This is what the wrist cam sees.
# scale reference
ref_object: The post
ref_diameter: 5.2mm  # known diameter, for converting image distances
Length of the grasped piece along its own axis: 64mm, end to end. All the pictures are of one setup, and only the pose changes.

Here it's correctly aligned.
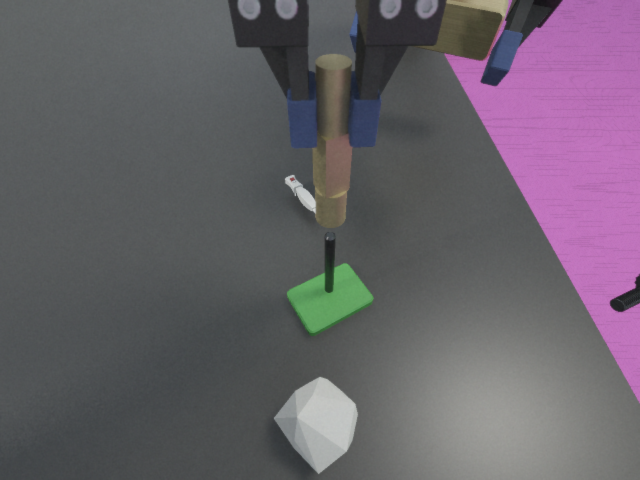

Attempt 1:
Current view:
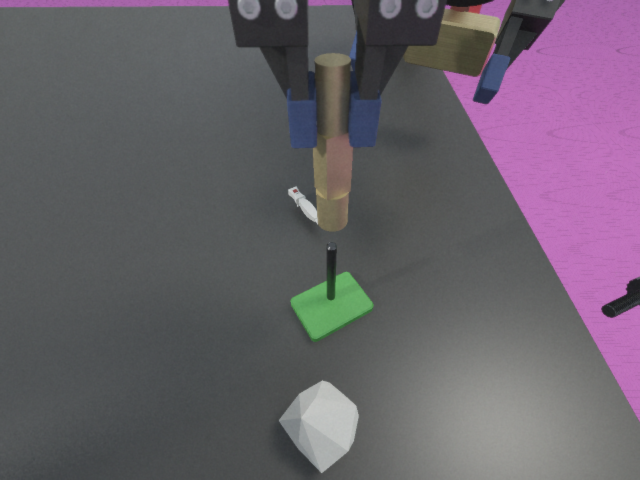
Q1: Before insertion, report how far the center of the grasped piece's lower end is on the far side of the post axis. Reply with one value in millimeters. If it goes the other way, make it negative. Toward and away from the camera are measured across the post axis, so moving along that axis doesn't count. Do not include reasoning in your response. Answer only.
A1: -4.6

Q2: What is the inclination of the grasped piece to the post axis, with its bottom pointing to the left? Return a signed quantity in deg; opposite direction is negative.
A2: -1
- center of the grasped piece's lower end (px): x=332, y=221
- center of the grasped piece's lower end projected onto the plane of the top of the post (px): x=331, y=252
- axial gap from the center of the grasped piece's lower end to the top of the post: 21.4 mm

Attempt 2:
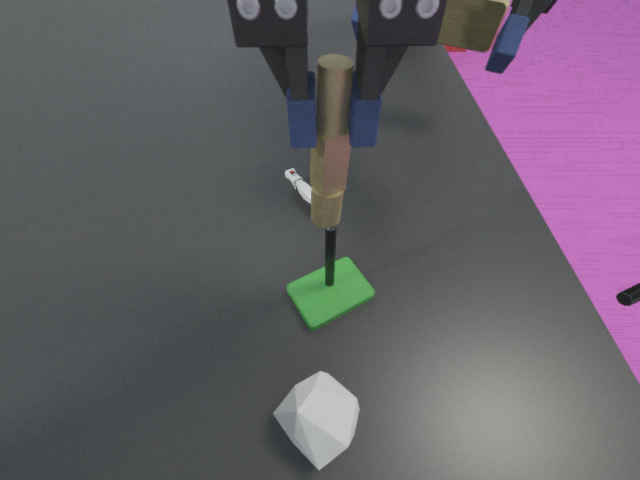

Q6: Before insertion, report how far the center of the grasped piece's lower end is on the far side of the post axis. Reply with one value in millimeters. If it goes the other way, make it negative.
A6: -0.8

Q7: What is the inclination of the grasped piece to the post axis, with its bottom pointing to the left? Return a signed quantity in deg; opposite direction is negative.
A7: 2
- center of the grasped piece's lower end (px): x=325, y=217
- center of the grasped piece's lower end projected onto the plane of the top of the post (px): x=325, y=226
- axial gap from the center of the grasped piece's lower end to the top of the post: 5.9 mm

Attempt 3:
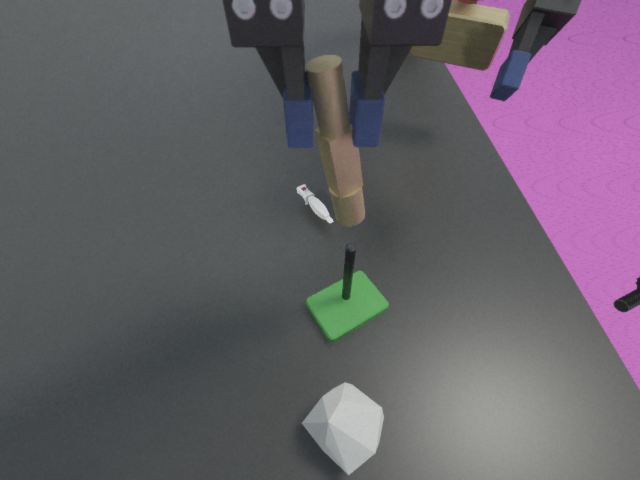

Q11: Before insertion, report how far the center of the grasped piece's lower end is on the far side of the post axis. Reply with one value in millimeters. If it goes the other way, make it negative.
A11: 0.1

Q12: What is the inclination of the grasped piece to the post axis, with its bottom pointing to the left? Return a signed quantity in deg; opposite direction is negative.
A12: -10
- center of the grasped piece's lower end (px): x=350, y=215
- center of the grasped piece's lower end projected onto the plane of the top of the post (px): x=347, y=245
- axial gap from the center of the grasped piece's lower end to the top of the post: 21.0 mm

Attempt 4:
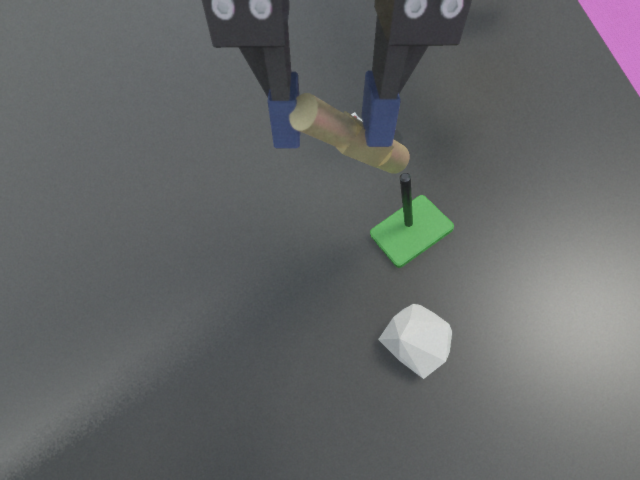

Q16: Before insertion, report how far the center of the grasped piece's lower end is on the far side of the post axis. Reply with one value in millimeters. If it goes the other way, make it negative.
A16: -0.9

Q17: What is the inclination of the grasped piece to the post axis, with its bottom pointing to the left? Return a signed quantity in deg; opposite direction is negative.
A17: -21
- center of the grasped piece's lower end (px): x=395, y=159
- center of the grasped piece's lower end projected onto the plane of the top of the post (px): x=397, y=178
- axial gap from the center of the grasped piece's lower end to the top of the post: 14.9 mm

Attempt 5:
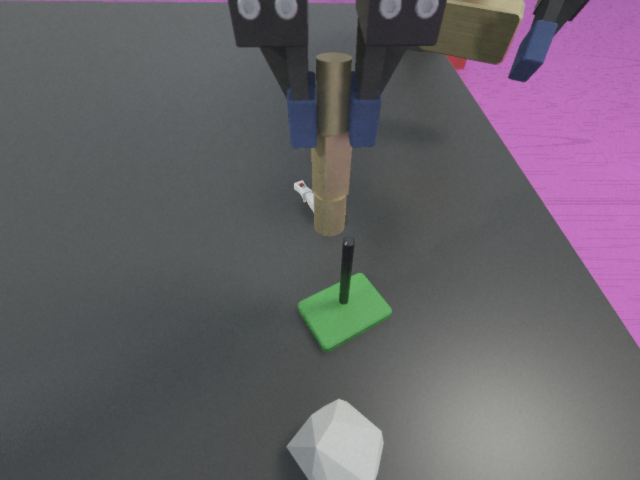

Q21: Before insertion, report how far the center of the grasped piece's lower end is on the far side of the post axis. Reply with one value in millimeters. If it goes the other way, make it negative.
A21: 3.9

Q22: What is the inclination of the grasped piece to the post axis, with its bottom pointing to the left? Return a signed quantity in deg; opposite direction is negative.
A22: 0
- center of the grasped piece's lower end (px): x=329, y=226
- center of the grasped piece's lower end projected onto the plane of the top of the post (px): x=329, y=232
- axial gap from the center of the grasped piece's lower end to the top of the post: 3.3 mm
